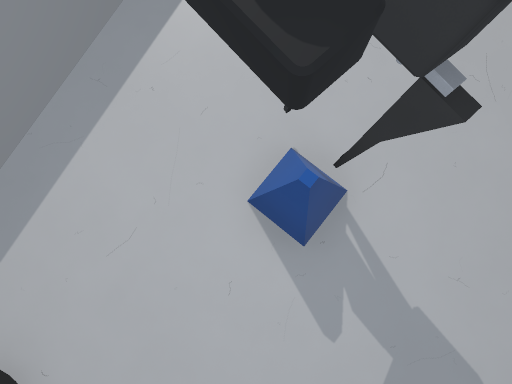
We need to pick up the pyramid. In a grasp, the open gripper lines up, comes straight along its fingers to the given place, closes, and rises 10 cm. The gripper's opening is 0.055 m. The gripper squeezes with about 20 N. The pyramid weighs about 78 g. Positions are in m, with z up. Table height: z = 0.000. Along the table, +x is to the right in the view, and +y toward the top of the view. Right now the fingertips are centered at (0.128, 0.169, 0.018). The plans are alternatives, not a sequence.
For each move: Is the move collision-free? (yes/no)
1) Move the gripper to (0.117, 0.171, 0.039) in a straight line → yes
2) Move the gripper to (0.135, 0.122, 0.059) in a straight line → yes
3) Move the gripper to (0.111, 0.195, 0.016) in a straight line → yes
